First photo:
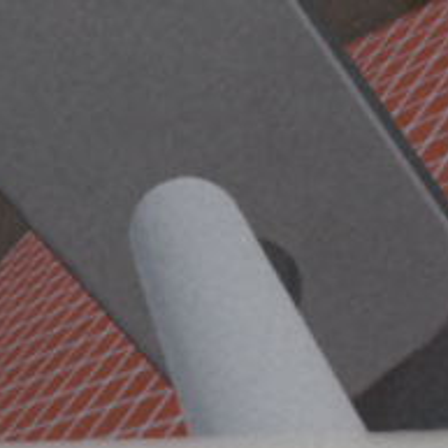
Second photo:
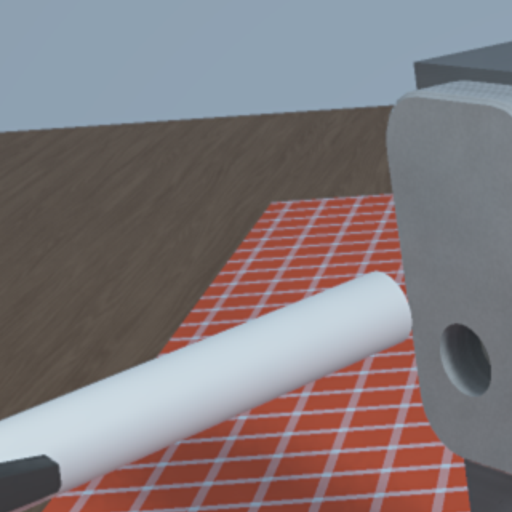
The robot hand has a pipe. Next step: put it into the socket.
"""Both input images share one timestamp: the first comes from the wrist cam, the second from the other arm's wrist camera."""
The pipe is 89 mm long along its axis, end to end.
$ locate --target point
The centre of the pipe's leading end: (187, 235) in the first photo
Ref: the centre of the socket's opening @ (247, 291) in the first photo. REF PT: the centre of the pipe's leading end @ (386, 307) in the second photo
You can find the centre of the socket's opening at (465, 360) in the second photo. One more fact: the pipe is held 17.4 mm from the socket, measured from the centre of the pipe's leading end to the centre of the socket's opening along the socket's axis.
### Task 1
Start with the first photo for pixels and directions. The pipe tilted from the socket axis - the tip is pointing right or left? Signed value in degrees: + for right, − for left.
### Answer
-1
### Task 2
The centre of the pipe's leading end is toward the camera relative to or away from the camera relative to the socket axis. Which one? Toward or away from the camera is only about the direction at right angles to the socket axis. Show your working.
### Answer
The first photo: tip at (187, 235), socket at (247, 291)
The second photo: tip at (386, 307), socket at (465, 360)
Let g be the gap along the axis, d the offset away from the first photo's camera, and s the offset to the right in the first photo
s ≈ -4.6 mm
In the first photo it looks -9.1 mm out along the axis: 0.32 g + 0.95 d + 0.04 s = -9.1
In the second photo it looks 10.0 mm out along the axis: 0.8 g + 0.4 d - 0.45 s = 10.0
Solving: g = 17.6 mm, d = -15.3 mm
So: Toward
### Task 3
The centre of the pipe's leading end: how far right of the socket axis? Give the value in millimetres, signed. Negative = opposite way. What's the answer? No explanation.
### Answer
-4.6
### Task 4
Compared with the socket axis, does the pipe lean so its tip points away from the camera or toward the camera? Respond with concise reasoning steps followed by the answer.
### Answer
Tip at (187, 235)
50 mm back along its center line: (259, 401)
If it were straight, that would be at (238, 380)
The difference has a component of 27.9 px away from the camera
At about 10.31 px/mm, that's 27.9 / 10.31 = 2.7 mm
Its rear end leans asin(2.7 / 50) = 3° that way, so its tip points toward the camera
So: Toward
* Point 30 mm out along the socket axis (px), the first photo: (280, 365)
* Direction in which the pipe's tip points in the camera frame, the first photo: [-0.21, -0.50, 0.84]
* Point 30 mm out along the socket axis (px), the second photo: (346, 406)
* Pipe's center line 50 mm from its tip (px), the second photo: (158, 404)
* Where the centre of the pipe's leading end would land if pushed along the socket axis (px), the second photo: (455, 283)
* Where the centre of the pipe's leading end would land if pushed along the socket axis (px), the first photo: (175, 201)
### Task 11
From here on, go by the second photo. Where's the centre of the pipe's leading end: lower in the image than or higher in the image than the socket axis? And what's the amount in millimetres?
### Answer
Higher, 14.7 mm
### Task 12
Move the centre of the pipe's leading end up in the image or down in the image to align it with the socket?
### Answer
Down
